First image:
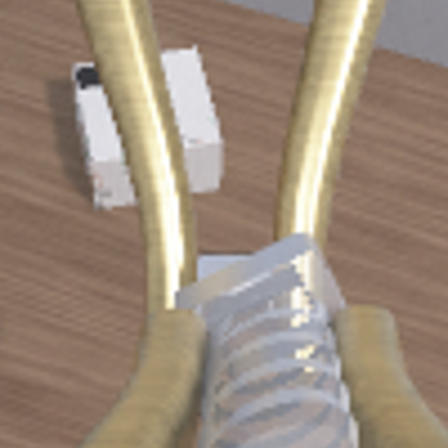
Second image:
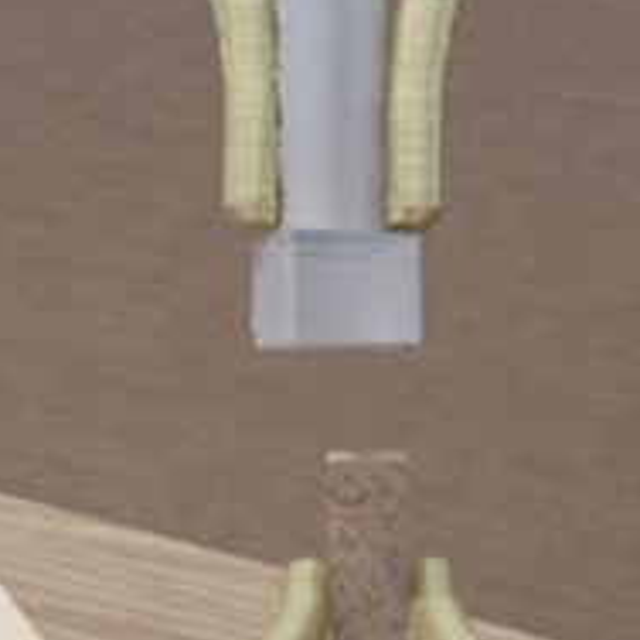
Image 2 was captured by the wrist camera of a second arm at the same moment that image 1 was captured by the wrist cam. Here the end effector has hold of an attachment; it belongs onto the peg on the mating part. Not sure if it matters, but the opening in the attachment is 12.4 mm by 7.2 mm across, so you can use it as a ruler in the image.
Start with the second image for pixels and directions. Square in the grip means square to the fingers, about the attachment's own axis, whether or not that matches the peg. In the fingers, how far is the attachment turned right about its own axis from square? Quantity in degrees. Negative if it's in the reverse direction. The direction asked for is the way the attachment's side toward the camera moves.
25
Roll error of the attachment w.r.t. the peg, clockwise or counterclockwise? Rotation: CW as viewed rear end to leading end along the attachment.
counterclockwise
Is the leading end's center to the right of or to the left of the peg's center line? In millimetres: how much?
left, 3.8 mm
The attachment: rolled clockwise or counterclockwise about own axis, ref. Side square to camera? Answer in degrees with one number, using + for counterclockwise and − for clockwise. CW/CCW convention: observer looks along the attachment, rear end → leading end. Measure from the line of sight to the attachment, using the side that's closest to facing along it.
23
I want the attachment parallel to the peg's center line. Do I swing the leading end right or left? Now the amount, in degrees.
0°
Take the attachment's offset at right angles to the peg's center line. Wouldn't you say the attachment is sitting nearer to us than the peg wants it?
Yes
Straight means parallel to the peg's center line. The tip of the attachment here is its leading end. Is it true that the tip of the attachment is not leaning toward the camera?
No
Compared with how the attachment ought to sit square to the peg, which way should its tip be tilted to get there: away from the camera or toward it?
Away from the camera
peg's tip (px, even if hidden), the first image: [235, 354]
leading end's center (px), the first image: [263, 309]
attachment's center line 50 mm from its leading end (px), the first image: [274, 431]
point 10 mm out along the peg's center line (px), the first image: [235, 363]
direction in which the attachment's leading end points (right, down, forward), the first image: [-0.02, -0.09, 1.00]
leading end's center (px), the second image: [337, 347]
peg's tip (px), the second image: [366, 456]
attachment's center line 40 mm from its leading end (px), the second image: [332, 52]
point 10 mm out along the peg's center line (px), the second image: [365, 388]
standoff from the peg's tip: 16.6 mm
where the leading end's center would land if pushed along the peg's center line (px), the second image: [339, 466]
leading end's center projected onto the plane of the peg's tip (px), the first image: [261, 297]
